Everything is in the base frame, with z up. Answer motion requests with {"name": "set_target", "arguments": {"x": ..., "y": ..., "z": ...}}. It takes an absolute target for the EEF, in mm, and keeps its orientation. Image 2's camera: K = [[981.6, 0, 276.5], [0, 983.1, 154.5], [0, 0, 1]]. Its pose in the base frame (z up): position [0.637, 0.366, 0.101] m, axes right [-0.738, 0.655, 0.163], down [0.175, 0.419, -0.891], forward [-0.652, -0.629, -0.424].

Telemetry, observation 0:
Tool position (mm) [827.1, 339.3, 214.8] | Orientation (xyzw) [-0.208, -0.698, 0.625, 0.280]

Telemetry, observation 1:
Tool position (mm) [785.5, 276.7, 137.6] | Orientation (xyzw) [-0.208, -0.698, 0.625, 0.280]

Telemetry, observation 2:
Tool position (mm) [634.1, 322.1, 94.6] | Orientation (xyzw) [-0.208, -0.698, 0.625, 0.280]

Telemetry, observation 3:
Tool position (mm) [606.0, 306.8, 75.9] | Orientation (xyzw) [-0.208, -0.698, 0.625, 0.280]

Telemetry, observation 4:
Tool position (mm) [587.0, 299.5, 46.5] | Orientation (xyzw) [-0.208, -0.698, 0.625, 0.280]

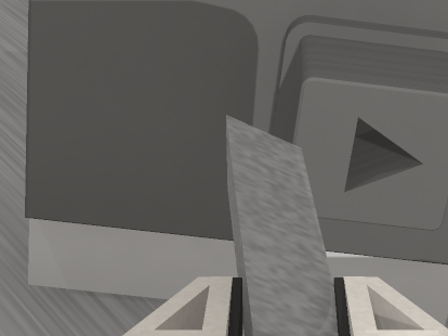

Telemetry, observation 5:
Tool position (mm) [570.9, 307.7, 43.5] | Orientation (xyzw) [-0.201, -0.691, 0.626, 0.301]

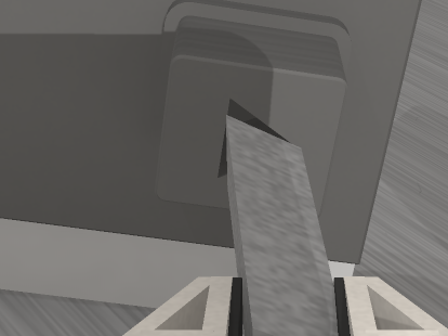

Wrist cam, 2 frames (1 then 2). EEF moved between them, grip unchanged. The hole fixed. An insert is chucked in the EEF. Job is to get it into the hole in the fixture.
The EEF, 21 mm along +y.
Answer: {"name": "set_target", "arguments": {"x": 570.9, "y": 328.7, "z": 43.5}}
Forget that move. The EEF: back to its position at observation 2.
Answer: {"name": "set_target", "arguments": {"x": 634.1, "y": 322.1, "z": 94.6}}
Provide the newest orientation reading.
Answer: [-0.201, -0.691, 0.626, 0.301]
